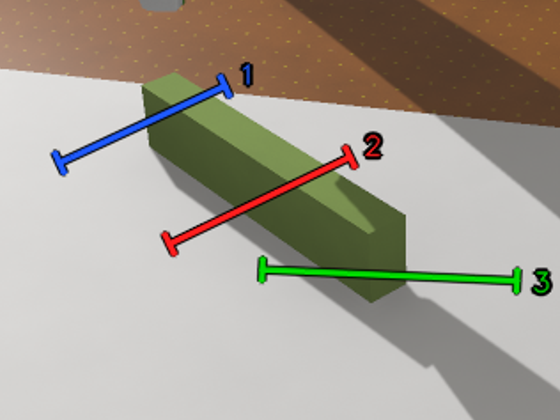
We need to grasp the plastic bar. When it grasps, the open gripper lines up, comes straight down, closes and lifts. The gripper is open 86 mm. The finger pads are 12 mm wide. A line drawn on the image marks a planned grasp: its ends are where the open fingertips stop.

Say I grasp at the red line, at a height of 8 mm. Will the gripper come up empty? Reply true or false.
false
